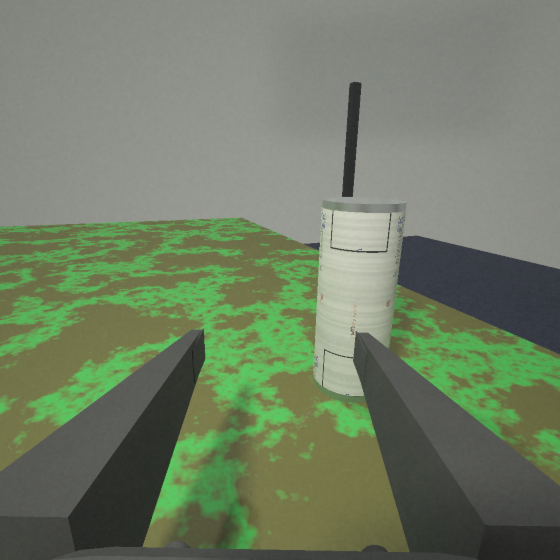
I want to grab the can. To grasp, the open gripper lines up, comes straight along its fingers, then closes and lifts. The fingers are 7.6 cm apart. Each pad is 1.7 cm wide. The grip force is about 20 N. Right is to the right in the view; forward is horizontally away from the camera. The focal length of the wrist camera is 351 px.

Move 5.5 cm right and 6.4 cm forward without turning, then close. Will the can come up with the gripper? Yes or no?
Yes

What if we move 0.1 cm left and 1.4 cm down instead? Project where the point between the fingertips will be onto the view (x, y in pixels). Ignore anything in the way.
(277, 368)

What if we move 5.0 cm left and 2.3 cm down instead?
(184, 383)
